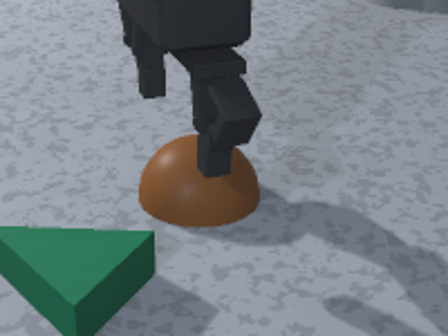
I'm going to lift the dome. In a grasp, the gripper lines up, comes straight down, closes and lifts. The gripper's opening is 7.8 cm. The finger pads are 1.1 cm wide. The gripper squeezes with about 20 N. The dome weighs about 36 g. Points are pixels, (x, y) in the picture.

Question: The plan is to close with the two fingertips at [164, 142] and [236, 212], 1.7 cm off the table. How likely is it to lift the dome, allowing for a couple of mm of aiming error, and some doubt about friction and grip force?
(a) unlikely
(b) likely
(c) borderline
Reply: c
